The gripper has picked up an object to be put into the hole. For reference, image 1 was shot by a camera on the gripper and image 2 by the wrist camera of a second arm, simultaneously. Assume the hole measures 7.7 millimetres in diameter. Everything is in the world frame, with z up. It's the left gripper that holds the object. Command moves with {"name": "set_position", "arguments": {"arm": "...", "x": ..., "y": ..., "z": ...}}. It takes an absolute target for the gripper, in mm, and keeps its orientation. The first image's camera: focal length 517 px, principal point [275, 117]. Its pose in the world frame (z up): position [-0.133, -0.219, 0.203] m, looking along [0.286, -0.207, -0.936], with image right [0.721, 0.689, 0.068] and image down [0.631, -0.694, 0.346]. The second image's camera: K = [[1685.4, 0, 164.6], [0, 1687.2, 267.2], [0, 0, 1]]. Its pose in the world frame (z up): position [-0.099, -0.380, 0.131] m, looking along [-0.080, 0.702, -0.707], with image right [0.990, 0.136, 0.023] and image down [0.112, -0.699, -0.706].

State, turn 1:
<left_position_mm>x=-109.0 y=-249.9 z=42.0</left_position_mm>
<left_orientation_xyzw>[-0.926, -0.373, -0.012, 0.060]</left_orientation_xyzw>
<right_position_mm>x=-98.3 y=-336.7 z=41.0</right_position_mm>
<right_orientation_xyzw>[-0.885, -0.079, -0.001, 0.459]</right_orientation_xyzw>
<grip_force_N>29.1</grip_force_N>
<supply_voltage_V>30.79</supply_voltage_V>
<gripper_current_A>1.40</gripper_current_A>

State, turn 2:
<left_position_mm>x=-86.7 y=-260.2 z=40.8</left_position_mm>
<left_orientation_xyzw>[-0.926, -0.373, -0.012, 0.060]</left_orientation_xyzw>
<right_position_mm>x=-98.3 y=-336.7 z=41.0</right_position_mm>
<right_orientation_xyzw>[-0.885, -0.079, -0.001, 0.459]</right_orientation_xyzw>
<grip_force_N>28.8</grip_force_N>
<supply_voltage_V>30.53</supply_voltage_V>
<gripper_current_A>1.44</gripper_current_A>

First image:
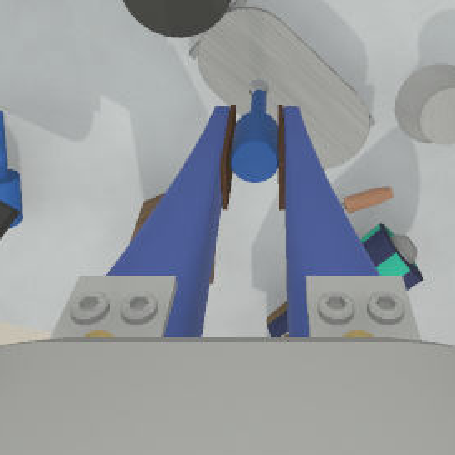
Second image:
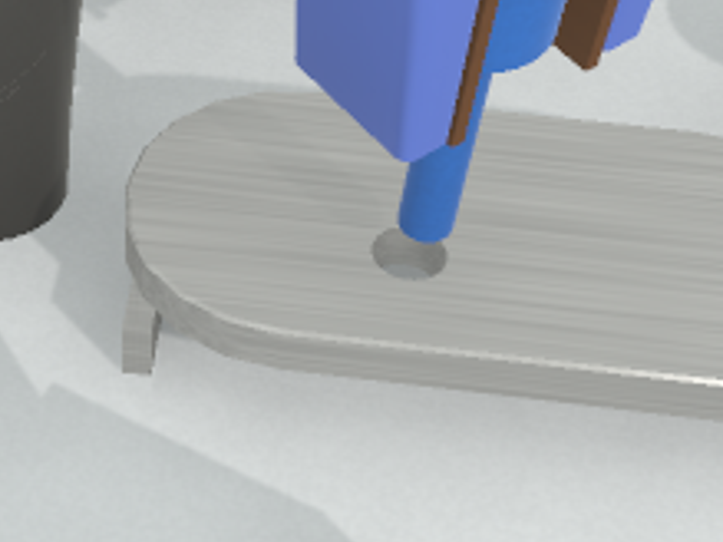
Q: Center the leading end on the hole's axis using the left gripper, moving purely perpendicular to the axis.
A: {"name": "set_position", "arguments": {"arm": "left", "x": -87.6, "y": -259.3, "z": 40.8}}
